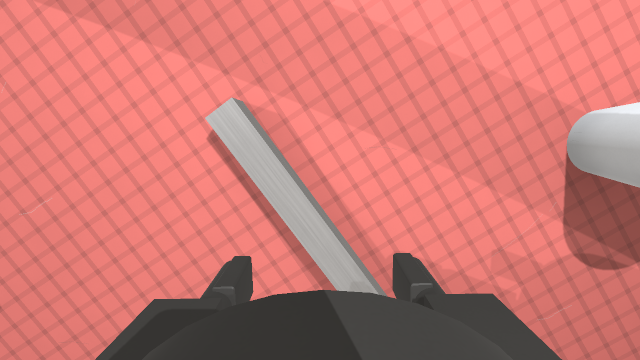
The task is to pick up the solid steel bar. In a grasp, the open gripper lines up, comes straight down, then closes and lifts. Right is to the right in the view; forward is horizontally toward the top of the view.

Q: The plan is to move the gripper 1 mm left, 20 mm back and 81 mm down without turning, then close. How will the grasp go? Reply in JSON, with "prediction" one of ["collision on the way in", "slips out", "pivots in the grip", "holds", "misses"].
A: {"prediction": "pivots in the grip"}

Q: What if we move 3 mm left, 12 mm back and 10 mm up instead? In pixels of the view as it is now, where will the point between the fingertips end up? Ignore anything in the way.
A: (314, 309)
